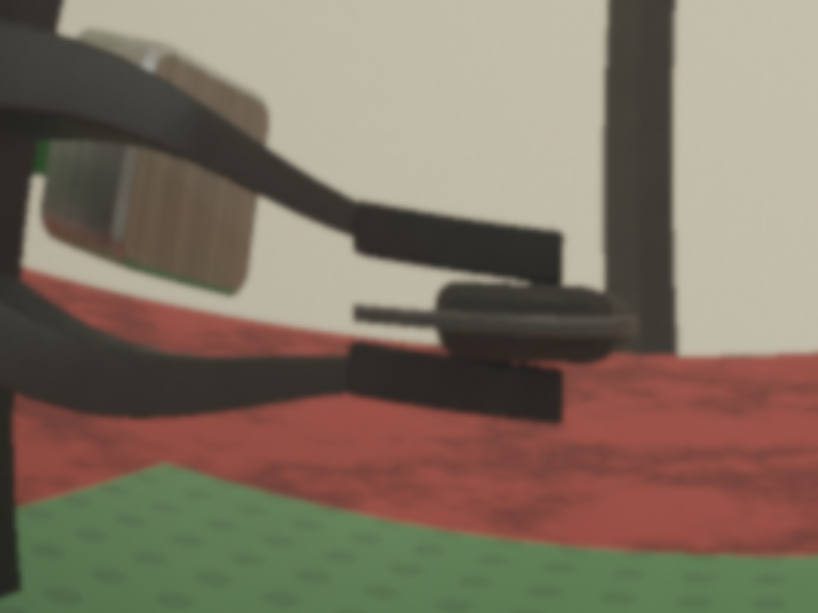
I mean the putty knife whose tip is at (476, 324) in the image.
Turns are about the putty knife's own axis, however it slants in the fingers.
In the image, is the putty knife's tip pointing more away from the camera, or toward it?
Toward
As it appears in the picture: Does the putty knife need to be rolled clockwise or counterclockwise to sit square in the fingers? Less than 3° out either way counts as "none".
Clockwise
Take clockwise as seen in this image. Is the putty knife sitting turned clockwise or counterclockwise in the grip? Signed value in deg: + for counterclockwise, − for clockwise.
4
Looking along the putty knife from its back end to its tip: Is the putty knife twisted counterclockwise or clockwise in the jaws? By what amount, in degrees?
Clockwise, 4°
